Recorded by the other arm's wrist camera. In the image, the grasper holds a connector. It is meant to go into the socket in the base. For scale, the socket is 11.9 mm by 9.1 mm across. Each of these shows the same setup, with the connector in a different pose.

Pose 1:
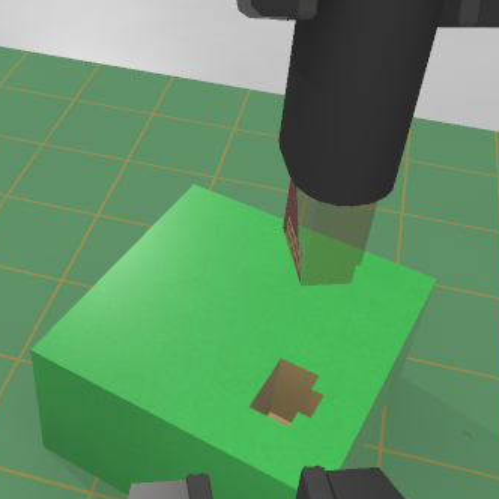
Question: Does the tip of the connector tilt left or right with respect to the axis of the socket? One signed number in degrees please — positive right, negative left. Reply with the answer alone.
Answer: 1
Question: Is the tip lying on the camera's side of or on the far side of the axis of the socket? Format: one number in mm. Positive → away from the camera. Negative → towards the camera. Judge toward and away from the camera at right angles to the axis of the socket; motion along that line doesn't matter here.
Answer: 0

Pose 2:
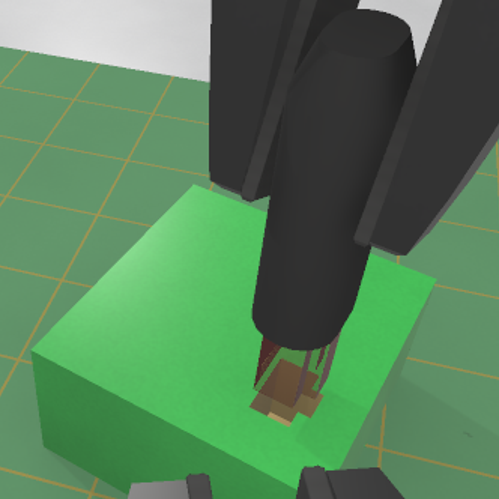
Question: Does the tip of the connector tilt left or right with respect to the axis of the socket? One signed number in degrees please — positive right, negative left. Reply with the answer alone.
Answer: 0
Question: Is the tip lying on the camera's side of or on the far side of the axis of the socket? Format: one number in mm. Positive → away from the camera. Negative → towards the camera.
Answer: 0

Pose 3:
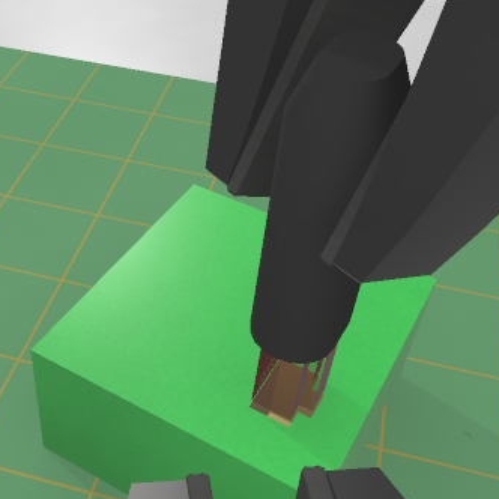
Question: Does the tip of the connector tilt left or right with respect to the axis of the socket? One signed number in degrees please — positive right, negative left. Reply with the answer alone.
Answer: 0
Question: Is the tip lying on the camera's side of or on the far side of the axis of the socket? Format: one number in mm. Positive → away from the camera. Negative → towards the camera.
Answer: 0

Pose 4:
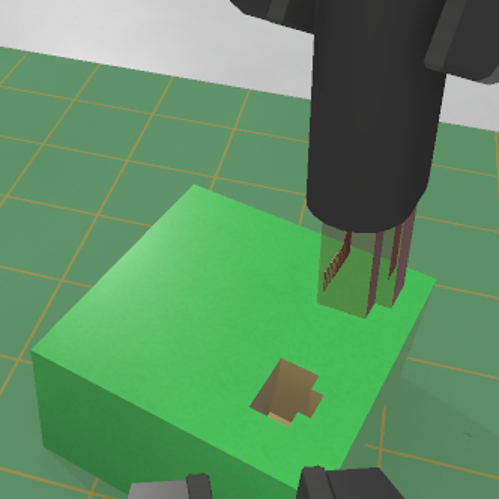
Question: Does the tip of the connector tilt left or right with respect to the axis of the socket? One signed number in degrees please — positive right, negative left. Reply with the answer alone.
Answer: 7
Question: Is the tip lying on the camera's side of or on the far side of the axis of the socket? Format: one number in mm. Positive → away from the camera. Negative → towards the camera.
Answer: -1
